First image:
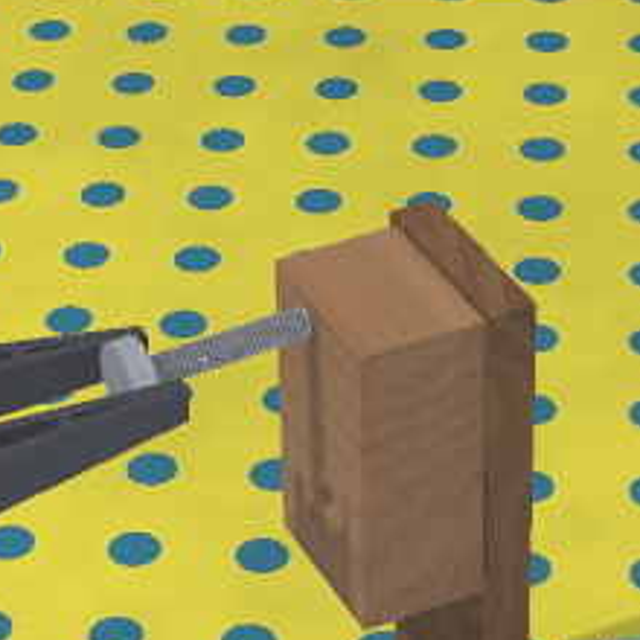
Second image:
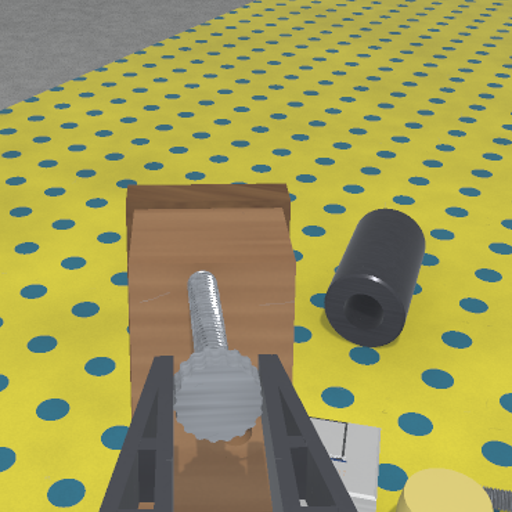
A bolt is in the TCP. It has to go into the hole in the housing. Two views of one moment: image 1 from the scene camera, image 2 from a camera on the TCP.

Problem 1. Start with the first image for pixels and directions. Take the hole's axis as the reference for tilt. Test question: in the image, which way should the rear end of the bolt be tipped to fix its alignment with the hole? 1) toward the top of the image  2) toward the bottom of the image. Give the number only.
1
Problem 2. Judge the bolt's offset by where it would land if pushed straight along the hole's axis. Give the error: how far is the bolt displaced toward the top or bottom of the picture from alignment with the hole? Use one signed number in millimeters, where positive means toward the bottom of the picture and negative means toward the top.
-31.4 mm
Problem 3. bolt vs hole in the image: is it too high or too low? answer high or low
high
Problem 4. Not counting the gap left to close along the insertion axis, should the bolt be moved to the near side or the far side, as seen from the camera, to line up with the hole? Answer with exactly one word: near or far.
far
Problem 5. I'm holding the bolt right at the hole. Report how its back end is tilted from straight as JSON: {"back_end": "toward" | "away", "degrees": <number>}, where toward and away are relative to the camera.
{"back_end": "toward", "degrees": 2}
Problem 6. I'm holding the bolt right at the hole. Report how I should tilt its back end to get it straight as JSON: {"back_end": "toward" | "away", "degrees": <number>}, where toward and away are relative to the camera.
{"back_end": "away", "degrees": 2}
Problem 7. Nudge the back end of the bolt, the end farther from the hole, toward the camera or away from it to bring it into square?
Away from it
